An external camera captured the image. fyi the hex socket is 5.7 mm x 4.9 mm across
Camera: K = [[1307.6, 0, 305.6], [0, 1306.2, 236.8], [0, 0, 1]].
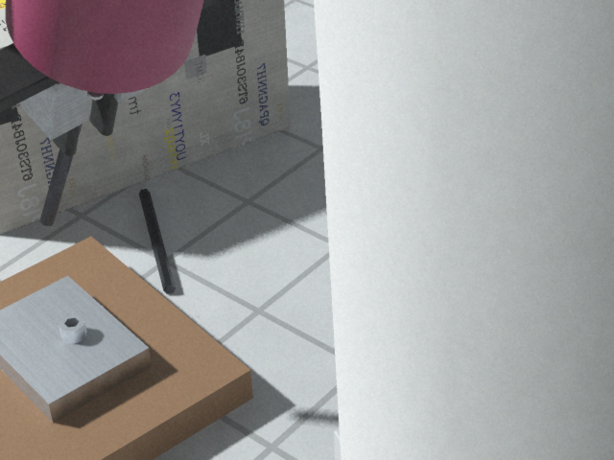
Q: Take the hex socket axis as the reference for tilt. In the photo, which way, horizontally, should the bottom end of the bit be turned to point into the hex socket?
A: Right

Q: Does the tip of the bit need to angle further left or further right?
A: Further right

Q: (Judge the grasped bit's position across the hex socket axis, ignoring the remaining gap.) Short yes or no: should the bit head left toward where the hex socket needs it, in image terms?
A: No

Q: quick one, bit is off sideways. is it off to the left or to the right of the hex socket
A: to the left

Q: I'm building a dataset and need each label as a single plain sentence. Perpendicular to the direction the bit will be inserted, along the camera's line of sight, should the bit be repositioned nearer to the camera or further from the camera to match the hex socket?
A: It should be repositioned nearer to the camera.

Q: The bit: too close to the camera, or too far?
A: Too far

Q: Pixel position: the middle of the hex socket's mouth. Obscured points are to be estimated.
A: [71, 322]

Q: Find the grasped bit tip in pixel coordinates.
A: [46, 222]

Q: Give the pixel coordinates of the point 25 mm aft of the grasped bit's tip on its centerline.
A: [62, 166]

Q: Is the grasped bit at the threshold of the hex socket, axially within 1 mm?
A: No

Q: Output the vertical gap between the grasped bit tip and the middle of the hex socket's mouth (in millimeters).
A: 45.6 mm

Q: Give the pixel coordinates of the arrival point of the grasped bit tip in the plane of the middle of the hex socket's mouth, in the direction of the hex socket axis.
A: [65, 318]

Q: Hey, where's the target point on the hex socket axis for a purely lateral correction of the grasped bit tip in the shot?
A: [52, 226]

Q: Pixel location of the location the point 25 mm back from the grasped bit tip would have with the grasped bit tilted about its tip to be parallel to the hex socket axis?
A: [35, 165]
